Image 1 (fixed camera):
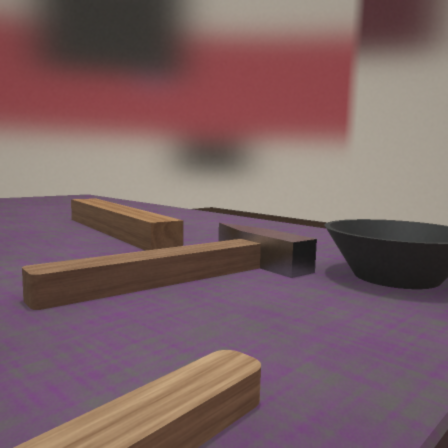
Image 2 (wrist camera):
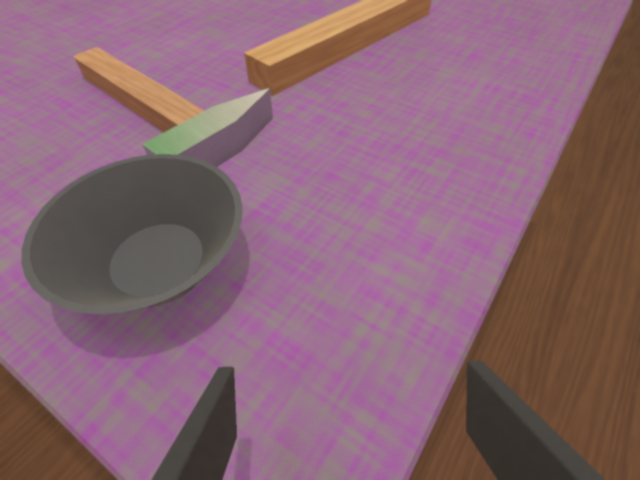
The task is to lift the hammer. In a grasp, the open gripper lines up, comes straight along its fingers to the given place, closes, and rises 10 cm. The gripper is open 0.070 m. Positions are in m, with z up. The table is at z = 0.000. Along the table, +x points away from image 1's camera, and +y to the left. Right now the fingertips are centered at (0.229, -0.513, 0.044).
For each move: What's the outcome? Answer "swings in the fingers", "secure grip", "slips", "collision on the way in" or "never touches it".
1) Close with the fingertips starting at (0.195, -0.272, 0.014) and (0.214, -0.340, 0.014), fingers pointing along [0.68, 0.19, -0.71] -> secure grip
